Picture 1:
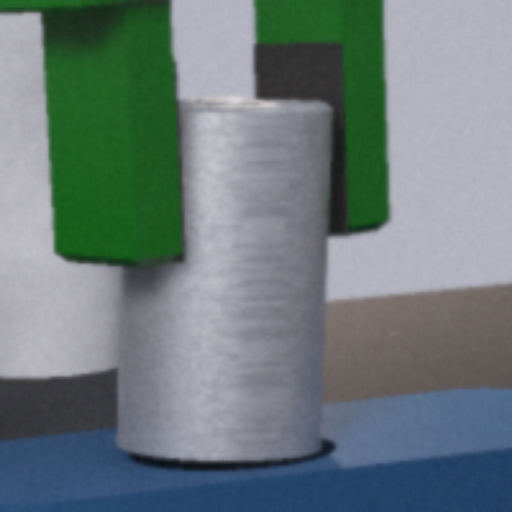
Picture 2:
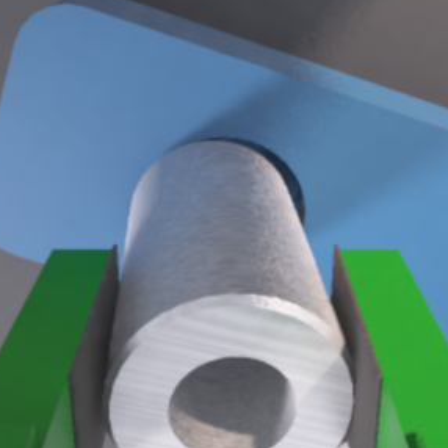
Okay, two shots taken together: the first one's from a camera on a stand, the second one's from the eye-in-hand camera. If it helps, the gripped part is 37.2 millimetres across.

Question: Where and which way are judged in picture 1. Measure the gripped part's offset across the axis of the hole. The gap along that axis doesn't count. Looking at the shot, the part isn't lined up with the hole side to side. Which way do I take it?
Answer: Right
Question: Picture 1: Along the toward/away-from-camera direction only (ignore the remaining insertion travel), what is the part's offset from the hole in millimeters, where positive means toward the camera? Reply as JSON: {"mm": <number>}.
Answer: {"mm": 1.9}
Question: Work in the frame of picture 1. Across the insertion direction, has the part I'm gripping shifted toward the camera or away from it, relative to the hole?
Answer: It has shifted toward the camera.
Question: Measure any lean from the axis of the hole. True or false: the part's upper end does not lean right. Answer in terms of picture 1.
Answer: false
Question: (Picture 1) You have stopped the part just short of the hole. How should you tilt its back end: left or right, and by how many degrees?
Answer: Left, 4°
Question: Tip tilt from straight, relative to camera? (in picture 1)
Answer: 2° toward the camera.
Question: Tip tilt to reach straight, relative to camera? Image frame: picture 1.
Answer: 2° away from the camera.
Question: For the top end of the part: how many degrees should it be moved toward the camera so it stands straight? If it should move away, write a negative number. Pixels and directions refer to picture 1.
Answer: +2°
